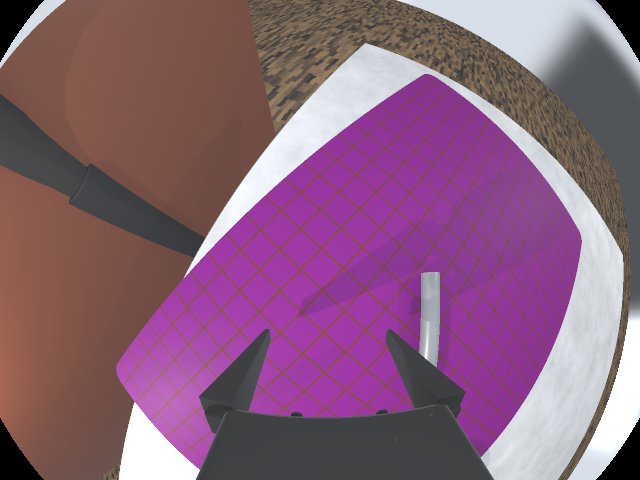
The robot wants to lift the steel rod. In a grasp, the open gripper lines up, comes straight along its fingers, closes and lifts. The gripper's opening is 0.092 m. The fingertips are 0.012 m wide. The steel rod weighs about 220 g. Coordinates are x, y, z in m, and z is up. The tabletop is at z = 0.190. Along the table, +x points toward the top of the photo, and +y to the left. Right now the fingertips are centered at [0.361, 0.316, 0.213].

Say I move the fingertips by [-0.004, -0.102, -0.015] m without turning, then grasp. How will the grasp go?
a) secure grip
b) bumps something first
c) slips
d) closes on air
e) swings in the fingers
a

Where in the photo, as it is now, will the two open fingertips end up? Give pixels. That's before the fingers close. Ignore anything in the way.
[391, 334] and [474, 324]
